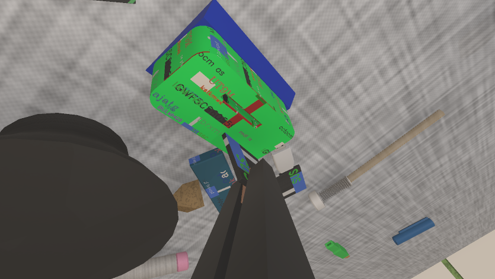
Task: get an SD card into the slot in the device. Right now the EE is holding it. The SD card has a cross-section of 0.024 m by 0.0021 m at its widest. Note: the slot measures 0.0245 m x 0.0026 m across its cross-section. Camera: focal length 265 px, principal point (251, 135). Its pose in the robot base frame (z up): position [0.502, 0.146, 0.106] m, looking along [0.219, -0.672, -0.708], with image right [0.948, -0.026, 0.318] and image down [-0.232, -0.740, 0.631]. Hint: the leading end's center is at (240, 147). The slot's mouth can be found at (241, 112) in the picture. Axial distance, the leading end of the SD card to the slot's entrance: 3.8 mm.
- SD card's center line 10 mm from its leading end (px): (245, 159)
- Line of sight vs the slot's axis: 43.9°
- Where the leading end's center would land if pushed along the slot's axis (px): (239, 141)

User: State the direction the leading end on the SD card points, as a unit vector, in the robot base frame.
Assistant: [0.04, -0.16, -0.99]

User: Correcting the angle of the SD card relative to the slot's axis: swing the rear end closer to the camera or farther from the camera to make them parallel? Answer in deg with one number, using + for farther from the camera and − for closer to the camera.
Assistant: 15.1

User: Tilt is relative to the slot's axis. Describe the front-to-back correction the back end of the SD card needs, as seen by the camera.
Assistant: Leaning away from the camera

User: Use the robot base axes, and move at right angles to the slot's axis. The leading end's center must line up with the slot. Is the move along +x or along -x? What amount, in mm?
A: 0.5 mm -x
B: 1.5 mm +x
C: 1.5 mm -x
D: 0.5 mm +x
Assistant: B

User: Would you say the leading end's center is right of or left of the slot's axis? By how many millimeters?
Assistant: 3.7 mm left

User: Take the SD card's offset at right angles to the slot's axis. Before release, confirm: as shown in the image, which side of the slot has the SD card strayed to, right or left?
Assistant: Left

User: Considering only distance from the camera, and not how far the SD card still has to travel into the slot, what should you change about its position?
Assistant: Move it closer to the camera

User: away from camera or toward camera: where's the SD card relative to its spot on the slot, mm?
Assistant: away from camera, 18.7 mm

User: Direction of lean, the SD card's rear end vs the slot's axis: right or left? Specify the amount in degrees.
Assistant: 7.9° right

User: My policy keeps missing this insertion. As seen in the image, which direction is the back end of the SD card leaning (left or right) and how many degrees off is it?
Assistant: Right, 7.9 degrees

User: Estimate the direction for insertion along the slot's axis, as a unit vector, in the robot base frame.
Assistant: [0.15, 0.11, -0.98]
